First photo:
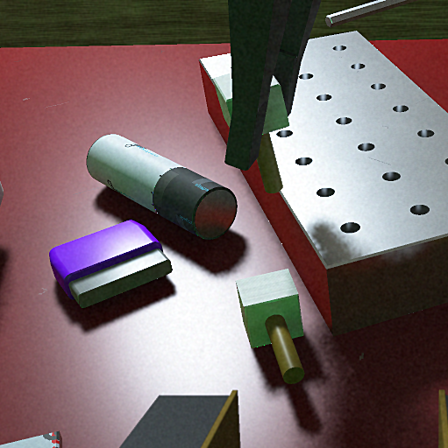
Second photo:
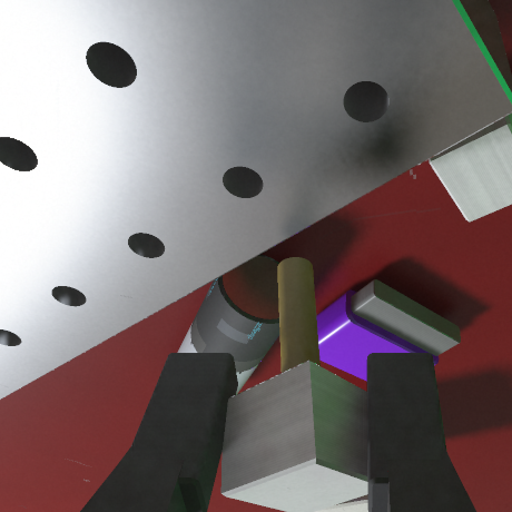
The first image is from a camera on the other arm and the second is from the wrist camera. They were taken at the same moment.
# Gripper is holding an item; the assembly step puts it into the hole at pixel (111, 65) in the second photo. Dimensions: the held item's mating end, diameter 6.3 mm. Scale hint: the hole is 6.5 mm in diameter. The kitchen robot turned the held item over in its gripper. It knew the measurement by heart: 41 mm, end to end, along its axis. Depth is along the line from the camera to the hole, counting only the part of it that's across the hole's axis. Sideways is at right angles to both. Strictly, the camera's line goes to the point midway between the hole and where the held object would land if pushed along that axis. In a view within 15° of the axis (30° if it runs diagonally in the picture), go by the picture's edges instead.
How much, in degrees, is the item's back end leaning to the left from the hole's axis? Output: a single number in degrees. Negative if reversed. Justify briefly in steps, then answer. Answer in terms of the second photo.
Tip at (295, 268)
30 mm back along its center line: (304, 422)
If it were straight, that would be at (282, 418)
The difference has a component of 23.4 px to the right
At about 6.53 px/mm, that's 23.4 / 6.53 = 3.6 mm
Its back end leans asin(3.6 / 30) = 7° that way, so its tip points to the left
So: -7

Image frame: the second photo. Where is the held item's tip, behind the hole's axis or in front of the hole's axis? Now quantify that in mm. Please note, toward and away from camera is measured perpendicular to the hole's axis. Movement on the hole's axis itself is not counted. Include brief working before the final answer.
The second photo: tip at (295, 268), hole at (111, 65)
The first photo: tip at (274, 187), hole at (391, 176)
Let g be the gap along the axis, d the offset away from the second photo's camera, and s the offset to the right in the second photo
s ≈ 32.7 mm
In the second photo it looks 14.6 mm out along the axis: 0.59 g + 0.77 d - 0.24 s = 14.6
In the first photo it looks -2.1 mm out along the axis: 0.87 g + 0.29 d - 0.41 s = -2.1
Solving: g = 4.4 mm, d = 25.8 mm
So: Behind, 25.8 mm

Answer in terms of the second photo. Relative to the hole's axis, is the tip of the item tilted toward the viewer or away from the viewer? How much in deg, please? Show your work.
Tip at (295, 268)
30 mm back along its center line: (304, 422)
If it were straight, that would be at (282, 418)
The difference has a component of 2.2 px away from the viewer
At about 3.38 px/mm, that's 2.2 / 3.38 = 0.7 mm
Its back end leans asin(0.7 / 30) = 1° that way, so its tip points toward the viewer
So: Toward, 1 deg
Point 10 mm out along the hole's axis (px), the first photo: (390, 151)
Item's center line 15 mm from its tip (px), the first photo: (264, 150)
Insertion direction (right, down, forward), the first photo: [0.03, 0.82, 0.58]
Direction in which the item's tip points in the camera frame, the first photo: [0.11, 0.76, 0.64]
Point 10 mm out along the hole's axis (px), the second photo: (92, 109)
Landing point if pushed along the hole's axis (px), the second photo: (296, 250)
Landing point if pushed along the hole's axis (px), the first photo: (275, 199)

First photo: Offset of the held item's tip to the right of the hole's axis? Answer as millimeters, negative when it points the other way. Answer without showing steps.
-40.6
